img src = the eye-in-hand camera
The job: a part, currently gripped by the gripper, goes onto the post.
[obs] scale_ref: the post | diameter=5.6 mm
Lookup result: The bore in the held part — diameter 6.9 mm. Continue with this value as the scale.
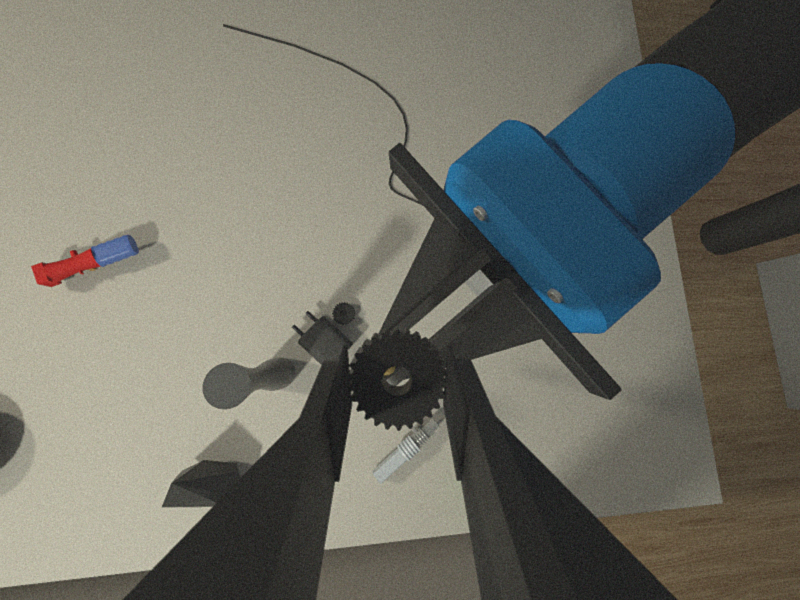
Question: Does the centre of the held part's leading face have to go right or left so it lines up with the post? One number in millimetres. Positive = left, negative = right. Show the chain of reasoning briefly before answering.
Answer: Leading end at (397, 372), post at (386, 366)
Gap along the axis ≈ 18.8 mm
Pushed straight on, it lands at (397, 365)
Its miss has a component of 10.6 px right
Scale that way ≈ 3.2 px/mm
Offset = 10.6 / 3.2 = 3.3 mm
Answer: +3.3

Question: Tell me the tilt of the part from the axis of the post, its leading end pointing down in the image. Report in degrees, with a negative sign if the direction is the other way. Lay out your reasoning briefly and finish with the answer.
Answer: Leading end at (397, 372)
10 mm back along its center line: (397, 383)
If it were straight, that would be at (397, 377)
The difference has a component of 6.1 px down in the image
At about 4.49 px/mm, that's 6.1 / 4.49 = 1.4 mm
Its rear end leans asin(1.4 / 10) = 8° that way, so its leading end points up in the image
Answer: -8
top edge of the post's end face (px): (386, 359)
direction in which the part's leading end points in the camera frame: [-0.01, -0.03, 1.00]
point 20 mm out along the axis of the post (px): (384, 373)
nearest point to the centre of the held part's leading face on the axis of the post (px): (384, 373)
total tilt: 8 degrees
